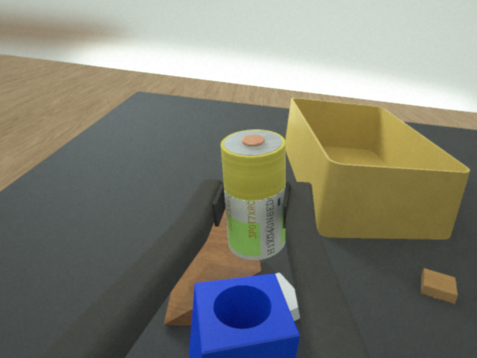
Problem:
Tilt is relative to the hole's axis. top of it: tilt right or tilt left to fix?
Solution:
right
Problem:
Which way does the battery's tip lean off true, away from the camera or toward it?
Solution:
Away
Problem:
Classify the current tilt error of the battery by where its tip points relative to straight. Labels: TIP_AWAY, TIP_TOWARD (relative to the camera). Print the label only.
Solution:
TIP_AWAY
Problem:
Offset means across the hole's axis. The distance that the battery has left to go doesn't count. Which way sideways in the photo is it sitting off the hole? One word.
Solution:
right
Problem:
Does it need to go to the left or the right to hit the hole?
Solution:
left
